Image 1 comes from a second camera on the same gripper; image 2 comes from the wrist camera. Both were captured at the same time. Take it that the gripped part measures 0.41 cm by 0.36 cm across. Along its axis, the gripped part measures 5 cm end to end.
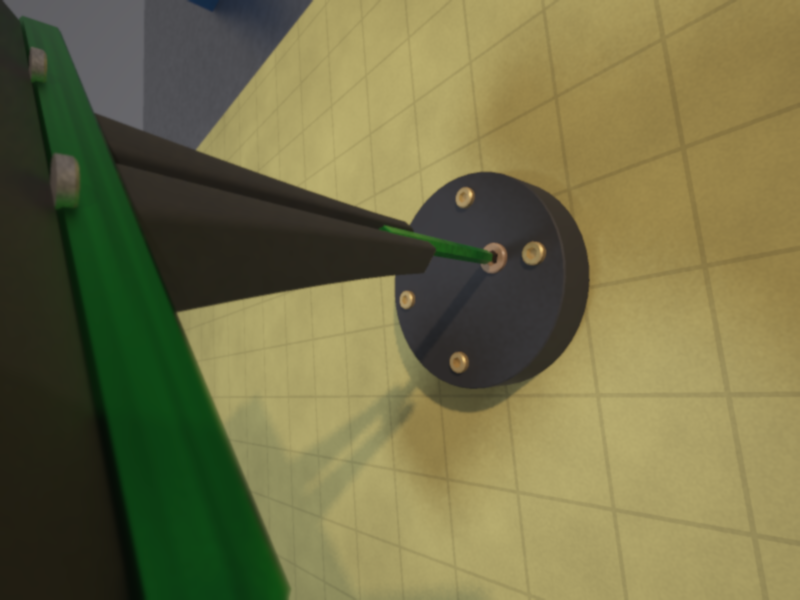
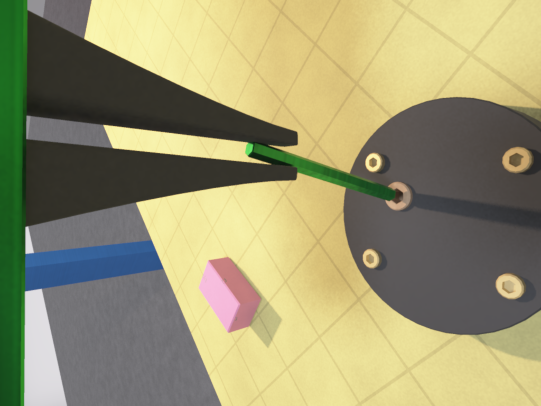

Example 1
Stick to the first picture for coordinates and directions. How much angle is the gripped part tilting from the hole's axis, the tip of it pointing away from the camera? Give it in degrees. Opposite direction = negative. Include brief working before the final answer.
Tip at (486, 257)
20 mm back along its center line: (454, 250)
If it were straight, that would be at (436, 249)
The difference has a component of 15.6 px towards the camera
At about 2.95 px/mm, that's 15.6 / 2.95 = 5.3 mm
Its back end leans asin(5.3 / 20) = 15° that way, so its tip points away from the camera
Final answer: +15
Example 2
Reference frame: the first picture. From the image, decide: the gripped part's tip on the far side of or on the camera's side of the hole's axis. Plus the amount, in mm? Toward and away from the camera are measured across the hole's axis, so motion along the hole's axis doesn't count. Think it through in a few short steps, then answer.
The first picture: tip at (486, 257), hole at (491, 258)
The second picture: tip at (390, 194), hole at (396, 196)
Let g be the gap along the axis, d the offset away from the first picture's camera, and s the offset downward in the first picture
s ≈ 0.1 mm
In the first picture it looks 1.3 mm out along the axis: 0.61 g + 0.79 d = 1.3
In the second picture it looks 1.6 mm out along the axis: 0.51 g - 0.31 d - 0.8 s = 1.6
Solving: g = 2.9 mm, d = -0.6 mm
Final answer: 0.6 mm to the camera's side
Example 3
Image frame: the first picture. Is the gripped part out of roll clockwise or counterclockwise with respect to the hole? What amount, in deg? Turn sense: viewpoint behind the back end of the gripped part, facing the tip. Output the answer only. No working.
2° counterclockwise
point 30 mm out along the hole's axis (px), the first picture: (414, 245)
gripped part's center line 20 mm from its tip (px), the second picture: (343, 179)
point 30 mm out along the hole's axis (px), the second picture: (331, 199)
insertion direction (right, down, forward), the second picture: [0.75, -0.04, 0.66]
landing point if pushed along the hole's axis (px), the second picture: (396, 194)
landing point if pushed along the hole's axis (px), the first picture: (492, 258)
